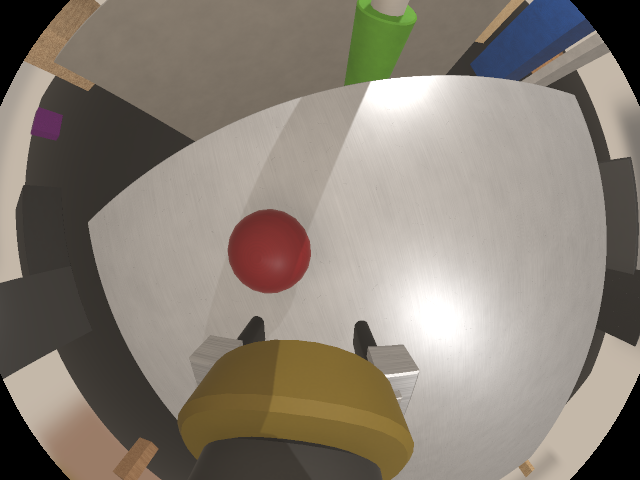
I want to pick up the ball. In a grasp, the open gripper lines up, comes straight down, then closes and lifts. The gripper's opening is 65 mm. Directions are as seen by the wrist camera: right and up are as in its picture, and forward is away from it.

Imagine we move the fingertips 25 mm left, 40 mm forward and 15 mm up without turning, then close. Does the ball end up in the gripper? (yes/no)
no
